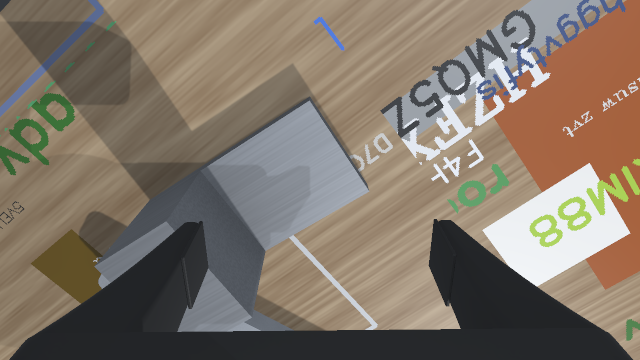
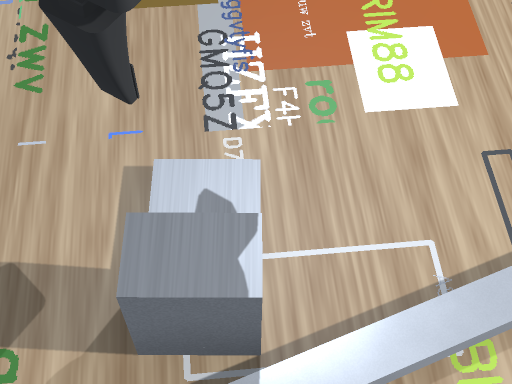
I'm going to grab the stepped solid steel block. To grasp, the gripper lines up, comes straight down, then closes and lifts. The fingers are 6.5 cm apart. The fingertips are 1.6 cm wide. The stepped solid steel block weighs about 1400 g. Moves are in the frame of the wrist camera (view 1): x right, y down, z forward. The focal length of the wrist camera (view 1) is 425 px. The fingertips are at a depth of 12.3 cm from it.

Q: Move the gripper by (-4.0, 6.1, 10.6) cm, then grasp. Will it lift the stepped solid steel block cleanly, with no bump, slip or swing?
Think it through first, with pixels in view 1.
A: Open fingertips: (184, 328) and (306, 327)
Their height above the table: 3.1 cm
Way in: clear.
Between the pads: nothing. They close 0.6 cm to the side of it.
Answer: No.
